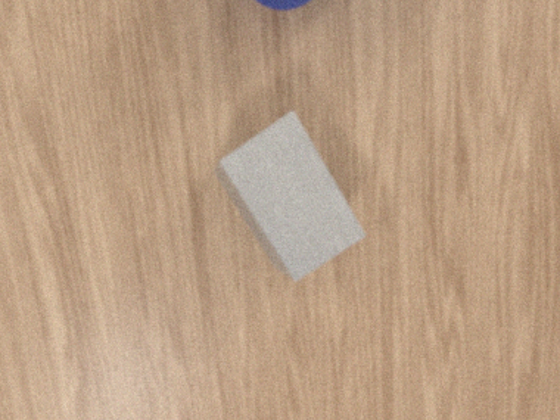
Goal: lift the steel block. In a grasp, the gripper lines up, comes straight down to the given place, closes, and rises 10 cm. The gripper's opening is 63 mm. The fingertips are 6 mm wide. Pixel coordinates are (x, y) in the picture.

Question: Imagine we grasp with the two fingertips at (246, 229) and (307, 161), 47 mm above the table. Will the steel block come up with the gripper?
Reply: No
